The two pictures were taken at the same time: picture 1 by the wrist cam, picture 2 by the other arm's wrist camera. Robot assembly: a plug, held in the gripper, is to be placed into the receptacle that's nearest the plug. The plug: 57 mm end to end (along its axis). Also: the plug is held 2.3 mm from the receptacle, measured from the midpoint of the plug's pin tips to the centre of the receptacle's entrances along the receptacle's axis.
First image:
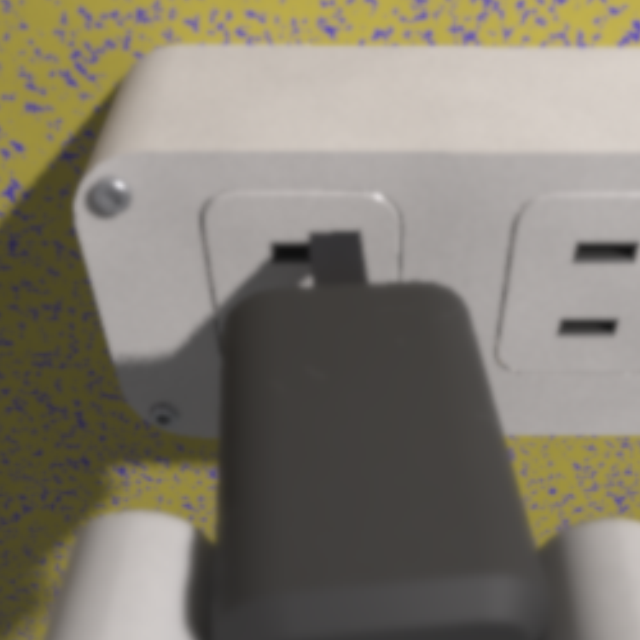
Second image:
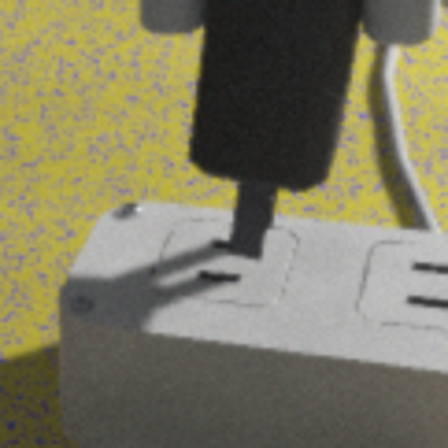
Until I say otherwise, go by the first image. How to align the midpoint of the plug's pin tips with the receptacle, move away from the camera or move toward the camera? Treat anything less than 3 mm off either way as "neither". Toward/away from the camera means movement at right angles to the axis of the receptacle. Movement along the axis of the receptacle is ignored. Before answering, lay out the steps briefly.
The first image: tip at (335, 276), receptacle at (305, 292)
The second image: tip at (250, 241), receptacle at (224, 260)
Let g be the gap along the axis, d the offset away from the first image's camera, and s the offset to the right in the first image
s ≈ 3.8 mm
In the first image it looks -2.2 mm out along the axis: 0.63 g + 0.78 d - 0.02 s = -2.2
In the second image it looks 3.8 mm out along the axis: 0.87 g - 0.48 d - 0.11 s = 3.8
Solving: g = 2.3 mm, d = -4.6 mm
=> away
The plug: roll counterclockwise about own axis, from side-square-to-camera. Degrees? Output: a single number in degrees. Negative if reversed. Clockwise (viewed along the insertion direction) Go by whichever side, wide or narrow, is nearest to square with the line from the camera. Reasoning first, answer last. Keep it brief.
Across its tip, its midline runs from (310, 277) to (360, 275)
Square to the camera, that would run from (310, 279) to (360, 273)
So it's rolled about 4° clockwise
=> -4
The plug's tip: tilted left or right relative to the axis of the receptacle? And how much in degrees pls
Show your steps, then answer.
Tip at (335, 276)
30 mm back along its center line: (356, 456)
If it were straight, that would be at (330, 459)
The difference has a component of 25.6 px right
At about 9.85 px/mm, that's 25.6 / 9.85 = 2.6 mm
Its back end leans asin(2.6 / 30) = 5° that way, so its tip points left
=> left, 5°
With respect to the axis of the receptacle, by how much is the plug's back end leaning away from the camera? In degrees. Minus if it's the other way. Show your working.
Tip at (335, 276)
30 mm back along its center line: (356, 456)
If it were straight, that would be at (330, 459)
The difference has a component of 3.4 px toward the camera
At about 6.4 px/mm, that's 3.4 / 6.4 = 0.5 mm
Its back end leans asin(0.5 / 30) = 1° that way, so its tip points away from the camera
=> -1
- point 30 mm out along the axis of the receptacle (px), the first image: (293, 469)
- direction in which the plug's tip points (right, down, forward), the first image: [-0.11, -0.69, 0.71]
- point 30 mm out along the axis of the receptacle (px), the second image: (230, 115)
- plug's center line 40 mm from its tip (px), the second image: (281, 45)
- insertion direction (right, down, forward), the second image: [0.03, 0.85, 0.52]
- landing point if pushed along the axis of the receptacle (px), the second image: (249, 252)
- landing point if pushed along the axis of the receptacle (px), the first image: (335, 265)
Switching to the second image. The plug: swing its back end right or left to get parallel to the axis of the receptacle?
left
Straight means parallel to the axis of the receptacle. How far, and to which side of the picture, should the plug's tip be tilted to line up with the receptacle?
5° to the right
